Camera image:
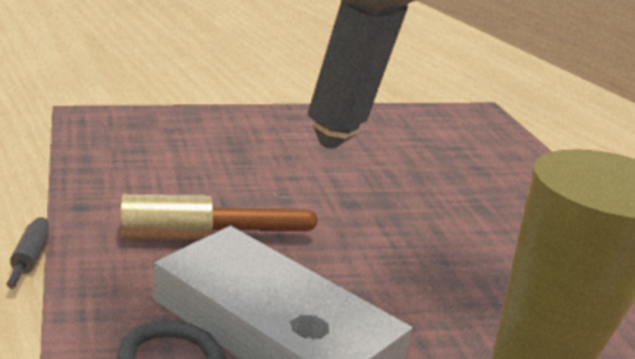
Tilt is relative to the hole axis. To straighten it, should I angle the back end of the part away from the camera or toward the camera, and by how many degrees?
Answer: Away from the camera, 5 degrees
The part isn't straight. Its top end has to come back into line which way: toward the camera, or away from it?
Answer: away
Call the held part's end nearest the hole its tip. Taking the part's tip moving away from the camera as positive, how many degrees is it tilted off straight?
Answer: 5°
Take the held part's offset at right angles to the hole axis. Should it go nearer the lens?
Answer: Yes
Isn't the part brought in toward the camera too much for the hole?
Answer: No
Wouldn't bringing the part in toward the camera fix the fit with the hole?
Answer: Yes
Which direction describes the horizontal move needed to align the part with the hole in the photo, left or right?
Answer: Right
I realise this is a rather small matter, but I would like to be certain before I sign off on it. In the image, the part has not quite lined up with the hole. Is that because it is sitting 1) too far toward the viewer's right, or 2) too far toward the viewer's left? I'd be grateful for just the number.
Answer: 2
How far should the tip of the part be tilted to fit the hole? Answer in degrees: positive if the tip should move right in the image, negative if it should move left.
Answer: +8°
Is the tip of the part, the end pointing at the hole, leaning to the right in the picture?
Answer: No
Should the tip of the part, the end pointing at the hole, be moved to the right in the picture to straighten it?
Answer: Yes
